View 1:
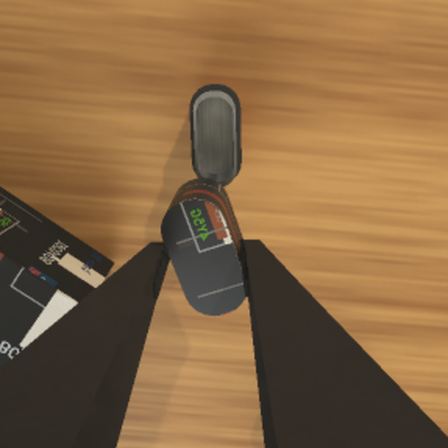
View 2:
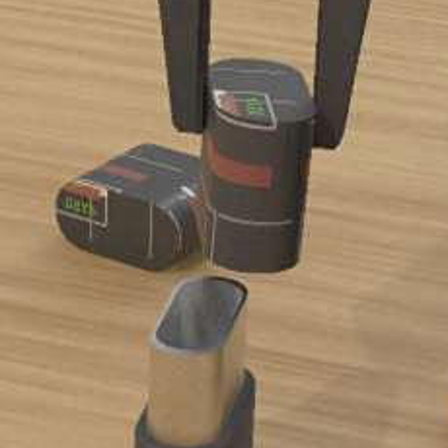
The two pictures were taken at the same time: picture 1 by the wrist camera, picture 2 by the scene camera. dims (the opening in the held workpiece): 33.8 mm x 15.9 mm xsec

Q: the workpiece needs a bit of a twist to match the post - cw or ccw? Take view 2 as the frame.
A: cw

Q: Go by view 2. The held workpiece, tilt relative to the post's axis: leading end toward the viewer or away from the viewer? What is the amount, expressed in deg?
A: toward, 2 degrees

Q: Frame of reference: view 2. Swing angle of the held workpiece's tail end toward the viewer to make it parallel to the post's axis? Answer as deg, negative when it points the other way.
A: 2

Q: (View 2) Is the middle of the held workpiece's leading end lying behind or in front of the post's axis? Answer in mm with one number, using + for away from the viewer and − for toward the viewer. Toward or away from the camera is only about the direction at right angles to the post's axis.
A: 28.9

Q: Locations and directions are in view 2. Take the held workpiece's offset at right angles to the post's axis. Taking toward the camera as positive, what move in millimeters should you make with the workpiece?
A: 28.9 mm

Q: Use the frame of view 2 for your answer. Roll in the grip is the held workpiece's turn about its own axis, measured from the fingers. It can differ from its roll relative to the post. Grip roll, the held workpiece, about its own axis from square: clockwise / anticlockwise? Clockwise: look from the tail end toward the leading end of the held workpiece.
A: anticlockwise

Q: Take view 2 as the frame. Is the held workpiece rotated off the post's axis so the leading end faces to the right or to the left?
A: left

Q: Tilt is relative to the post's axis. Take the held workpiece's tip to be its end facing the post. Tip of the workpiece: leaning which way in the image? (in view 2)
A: Left

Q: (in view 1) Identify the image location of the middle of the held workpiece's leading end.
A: [211, 229]

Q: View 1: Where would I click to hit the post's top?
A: [215, 140]

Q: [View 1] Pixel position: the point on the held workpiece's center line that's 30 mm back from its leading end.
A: [204, 258]

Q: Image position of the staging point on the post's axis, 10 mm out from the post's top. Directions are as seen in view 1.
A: [214, 143]

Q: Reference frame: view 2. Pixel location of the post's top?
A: [200, 313]

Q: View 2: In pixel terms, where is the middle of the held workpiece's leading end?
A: [246, 235]

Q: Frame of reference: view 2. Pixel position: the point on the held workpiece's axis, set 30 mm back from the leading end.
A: [260, 93]

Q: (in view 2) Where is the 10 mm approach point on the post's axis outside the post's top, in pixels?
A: [201, 265]

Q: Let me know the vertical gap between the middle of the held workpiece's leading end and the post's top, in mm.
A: 2.6 mm

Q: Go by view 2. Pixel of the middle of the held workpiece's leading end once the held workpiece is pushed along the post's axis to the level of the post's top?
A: [245, 247]

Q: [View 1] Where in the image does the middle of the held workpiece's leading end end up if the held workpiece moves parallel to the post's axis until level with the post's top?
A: [211, 227]

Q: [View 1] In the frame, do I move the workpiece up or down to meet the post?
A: up

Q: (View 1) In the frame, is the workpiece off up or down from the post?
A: down
